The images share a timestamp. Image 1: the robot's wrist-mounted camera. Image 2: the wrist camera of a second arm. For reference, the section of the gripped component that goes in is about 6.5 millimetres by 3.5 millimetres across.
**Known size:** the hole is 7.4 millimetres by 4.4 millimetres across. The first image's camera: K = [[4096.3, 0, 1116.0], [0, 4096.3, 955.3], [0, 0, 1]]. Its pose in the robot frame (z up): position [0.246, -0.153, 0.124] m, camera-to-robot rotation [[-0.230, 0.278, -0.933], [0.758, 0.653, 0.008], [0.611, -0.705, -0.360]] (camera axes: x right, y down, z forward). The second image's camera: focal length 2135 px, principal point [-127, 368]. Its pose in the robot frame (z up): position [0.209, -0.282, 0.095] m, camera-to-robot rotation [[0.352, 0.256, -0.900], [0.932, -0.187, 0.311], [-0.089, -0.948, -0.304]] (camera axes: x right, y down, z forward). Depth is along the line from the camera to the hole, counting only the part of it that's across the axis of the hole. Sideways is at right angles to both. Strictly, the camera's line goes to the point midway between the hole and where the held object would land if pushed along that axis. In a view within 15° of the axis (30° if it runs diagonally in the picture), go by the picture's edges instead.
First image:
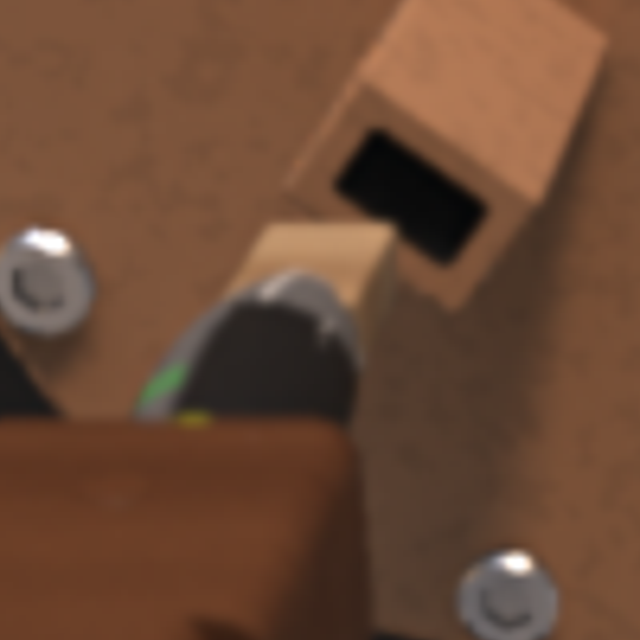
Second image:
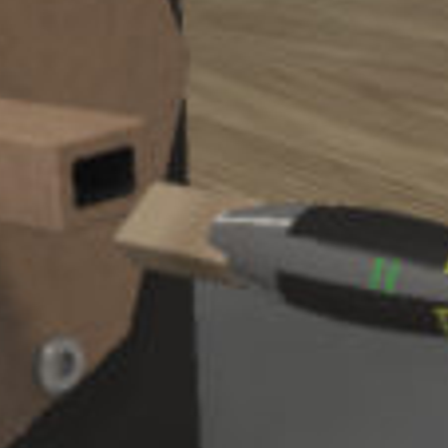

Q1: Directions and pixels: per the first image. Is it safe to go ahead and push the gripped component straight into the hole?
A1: Not yet. Turn the gripped component 38 degrees clockwise, as seen from its rear end. Shift the gripped component 2 mm right and 3 mm towards the camera. Then guide it straight in.
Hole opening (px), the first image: [411, 198]
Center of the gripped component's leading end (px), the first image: [334, 258]
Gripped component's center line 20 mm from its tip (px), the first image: [259, 391]
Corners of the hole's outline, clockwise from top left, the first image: [374, 120], [495, 207], [447, 273], [326, 188]
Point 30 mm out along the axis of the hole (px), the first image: [308, 392]
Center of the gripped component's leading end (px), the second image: [143, 223]
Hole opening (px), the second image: [104, 177]
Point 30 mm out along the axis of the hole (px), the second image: [382, 225]
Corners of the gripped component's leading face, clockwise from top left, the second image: [154, 179], [174, 207], [132, 266], [111, 239]
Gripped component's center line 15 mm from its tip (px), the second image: [279, 250]
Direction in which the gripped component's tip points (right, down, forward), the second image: [-0.61, -0.19, 0.77]
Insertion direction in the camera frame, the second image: [-0.61, -0.19, 0.77]
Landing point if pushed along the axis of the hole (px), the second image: [92, 213]
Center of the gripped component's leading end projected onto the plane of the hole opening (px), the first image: [354, 221]

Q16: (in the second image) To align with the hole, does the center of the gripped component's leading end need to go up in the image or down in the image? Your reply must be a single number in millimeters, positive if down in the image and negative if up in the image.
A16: -3

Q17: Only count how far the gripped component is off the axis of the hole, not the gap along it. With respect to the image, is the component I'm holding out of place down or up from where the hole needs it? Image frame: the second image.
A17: down
